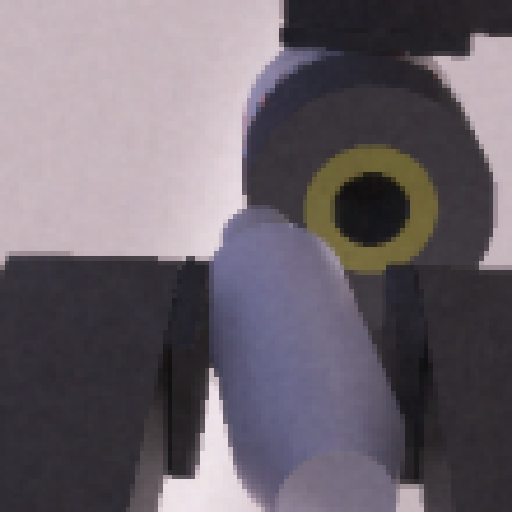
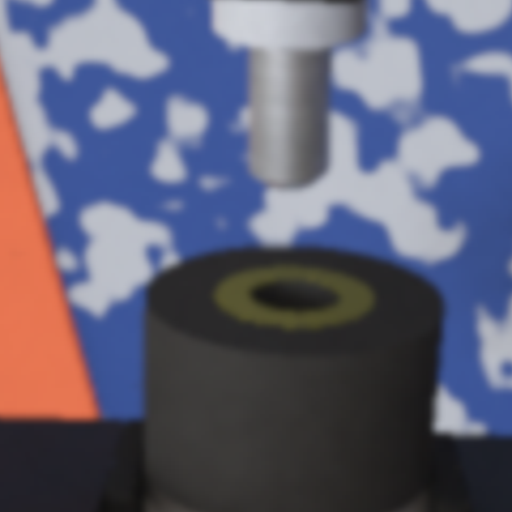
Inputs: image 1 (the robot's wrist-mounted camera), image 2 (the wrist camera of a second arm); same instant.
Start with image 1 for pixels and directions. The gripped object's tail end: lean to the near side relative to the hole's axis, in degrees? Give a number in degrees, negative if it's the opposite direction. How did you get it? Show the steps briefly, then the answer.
If it were straight, the gripped object would be seen about 18° from end-on
It's seen about 21° from end-on
Its tail end leans 21 - 18 = 3° to the far side, so its leading end points to the near side
Final answer: -3
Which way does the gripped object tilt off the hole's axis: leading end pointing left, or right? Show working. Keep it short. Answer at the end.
Leading end at (256,237)
30 mm back along its center line: (308,411)
If it were straight, that would be at (264,398)
The difference has a component of 42.1 px right
At about 16.91 px/mm, that's 42.1 / 16.91 = 2.5 mm
Its tail end leans asin(2.5 / 30) = 5° that way, so its leading end points left
Final answer: Left
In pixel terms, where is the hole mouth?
(370,209)
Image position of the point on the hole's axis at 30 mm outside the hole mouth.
(406,357)
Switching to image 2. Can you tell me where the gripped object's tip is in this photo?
(289,179)
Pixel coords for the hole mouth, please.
(295,295)
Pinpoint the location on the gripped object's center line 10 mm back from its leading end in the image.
(290,40)
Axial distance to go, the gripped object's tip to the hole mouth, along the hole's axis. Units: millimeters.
5.1 mm
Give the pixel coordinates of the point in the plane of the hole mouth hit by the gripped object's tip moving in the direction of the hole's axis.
(286,248)
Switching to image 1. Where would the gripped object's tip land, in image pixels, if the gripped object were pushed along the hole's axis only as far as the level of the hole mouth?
(255,216)
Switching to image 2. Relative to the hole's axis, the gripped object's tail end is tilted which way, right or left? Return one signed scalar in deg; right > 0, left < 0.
-2
